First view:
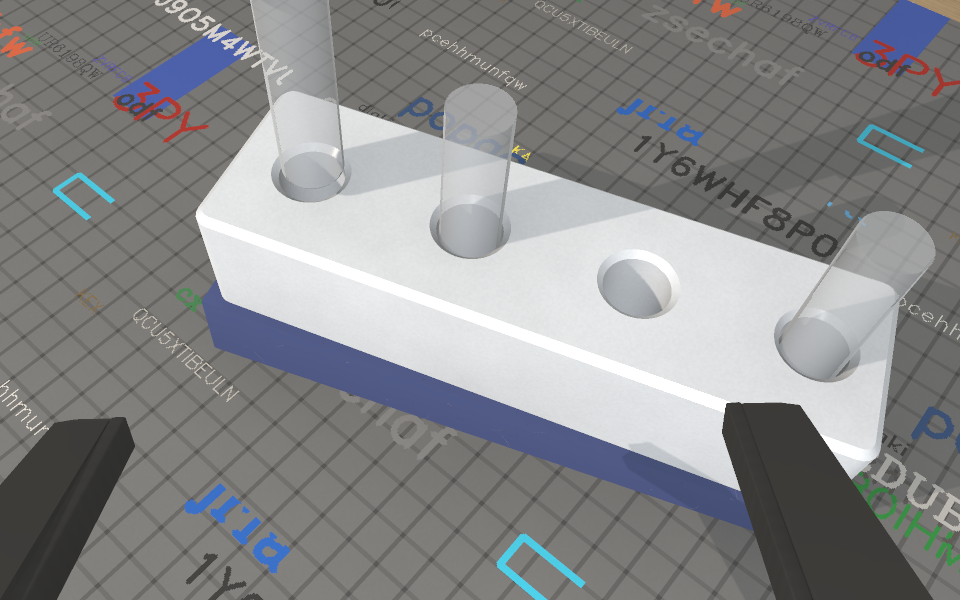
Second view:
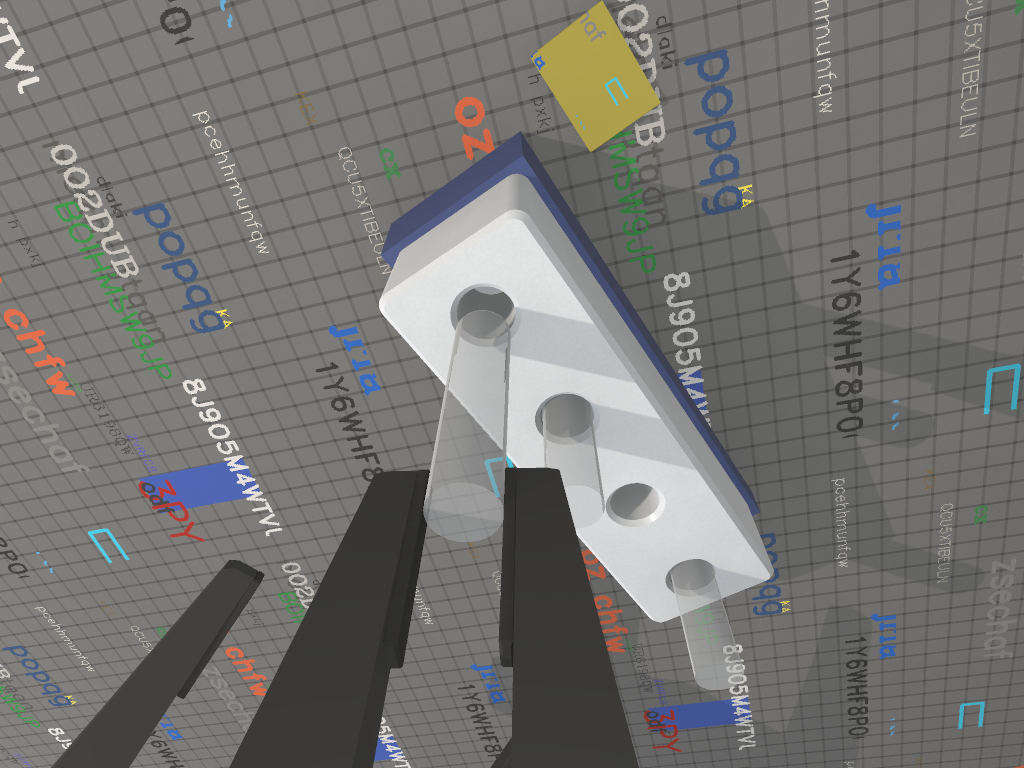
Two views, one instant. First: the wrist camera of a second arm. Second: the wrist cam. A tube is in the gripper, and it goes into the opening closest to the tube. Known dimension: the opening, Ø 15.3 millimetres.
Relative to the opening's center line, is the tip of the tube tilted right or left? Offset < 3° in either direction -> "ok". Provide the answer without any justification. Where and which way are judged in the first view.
ok
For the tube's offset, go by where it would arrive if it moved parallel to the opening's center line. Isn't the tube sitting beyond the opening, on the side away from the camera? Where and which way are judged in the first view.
No
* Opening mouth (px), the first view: [311, 171]
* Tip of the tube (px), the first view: [313, 167]
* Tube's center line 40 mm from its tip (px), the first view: [293, 23]
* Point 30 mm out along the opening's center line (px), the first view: [297, 72]
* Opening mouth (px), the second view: [485, 316]
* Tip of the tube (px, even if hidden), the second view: [483, 332]
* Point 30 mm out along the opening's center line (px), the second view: [479, 378]
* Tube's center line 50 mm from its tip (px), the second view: [469, 457]
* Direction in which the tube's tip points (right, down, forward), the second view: [0.02, -0.54, 0.84]
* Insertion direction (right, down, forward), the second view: [0.02, -0.54, 0.84]
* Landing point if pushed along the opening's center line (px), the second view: [484, 325]
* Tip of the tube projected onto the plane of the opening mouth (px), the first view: [315, 180]
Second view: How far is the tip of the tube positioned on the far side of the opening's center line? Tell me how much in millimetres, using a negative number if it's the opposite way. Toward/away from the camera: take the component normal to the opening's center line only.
3
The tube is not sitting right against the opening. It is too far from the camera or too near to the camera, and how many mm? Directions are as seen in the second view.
Too far from the camera, by 3 mm.
